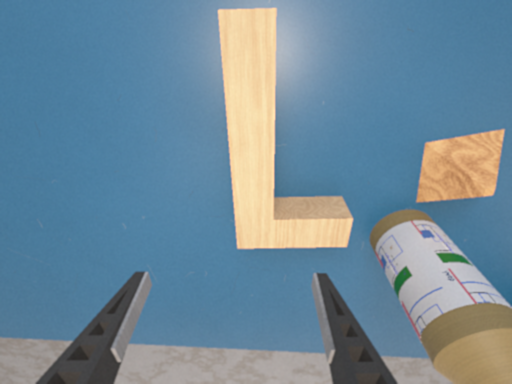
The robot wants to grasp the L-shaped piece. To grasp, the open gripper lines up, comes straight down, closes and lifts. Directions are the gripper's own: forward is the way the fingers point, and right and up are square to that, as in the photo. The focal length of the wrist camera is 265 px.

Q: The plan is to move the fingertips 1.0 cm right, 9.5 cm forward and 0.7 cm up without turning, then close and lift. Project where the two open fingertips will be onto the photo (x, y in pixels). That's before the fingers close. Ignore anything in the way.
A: [207, 164] and [303, 165]

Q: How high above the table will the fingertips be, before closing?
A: 1.0 cm

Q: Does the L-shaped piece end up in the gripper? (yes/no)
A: yes
